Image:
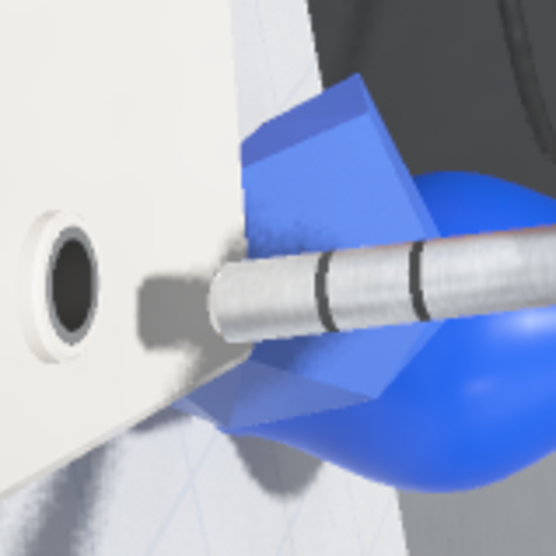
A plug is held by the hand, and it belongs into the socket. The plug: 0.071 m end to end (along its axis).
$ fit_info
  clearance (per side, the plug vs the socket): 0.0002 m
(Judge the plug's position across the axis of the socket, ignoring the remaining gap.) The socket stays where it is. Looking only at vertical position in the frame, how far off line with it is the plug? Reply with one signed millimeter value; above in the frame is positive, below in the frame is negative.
-2.4 mm
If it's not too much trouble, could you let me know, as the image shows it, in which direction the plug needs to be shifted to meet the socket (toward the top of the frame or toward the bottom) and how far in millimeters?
Toward the top of the frame, 2.4 mm
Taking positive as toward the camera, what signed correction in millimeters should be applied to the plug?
+11.3 mm
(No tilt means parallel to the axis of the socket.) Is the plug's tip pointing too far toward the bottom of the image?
Yes
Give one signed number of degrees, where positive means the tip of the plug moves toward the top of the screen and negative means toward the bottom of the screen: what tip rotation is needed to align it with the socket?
2
